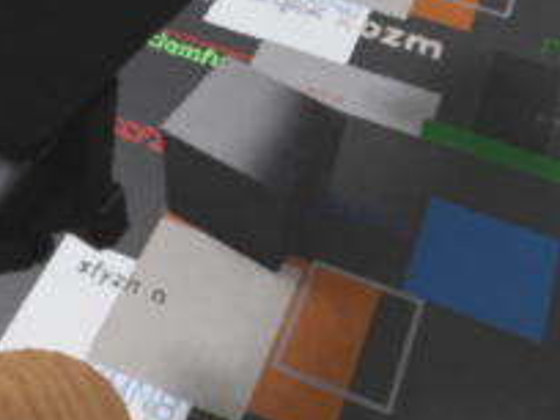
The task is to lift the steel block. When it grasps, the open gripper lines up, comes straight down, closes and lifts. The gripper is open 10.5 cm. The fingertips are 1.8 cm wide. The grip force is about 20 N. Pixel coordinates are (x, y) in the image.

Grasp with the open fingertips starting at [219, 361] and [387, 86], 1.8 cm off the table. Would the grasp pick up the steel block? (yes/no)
yes
